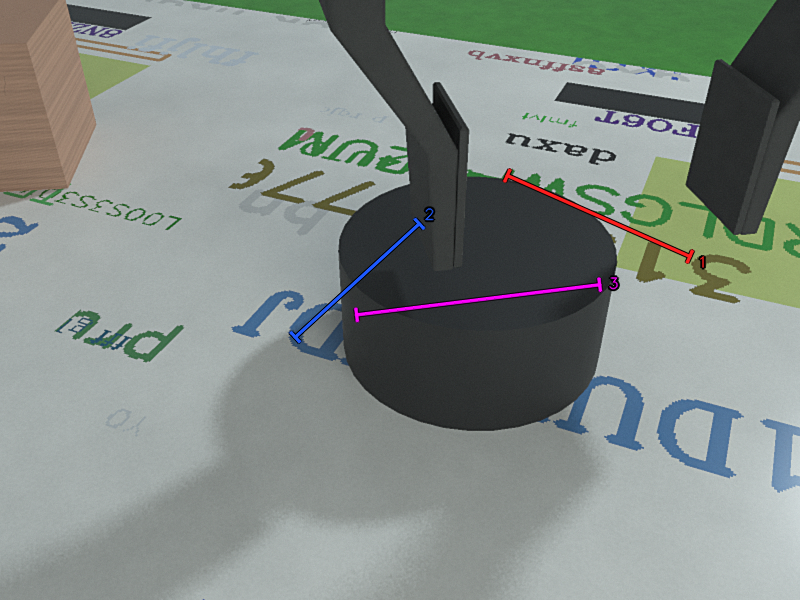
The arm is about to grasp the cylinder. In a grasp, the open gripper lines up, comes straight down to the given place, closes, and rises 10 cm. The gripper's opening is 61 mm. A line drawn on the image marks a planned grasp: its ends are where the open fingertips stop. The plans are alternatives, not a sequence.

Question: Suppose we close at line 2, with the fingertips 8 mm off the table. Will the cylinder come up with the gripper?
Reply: No.

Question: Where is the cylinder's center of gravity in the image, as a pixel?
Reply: (473, 292)

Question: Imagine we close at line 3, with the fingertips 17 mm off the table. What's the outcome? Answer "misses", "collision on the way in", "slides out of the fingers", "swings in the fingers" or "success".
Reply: collision on the way in
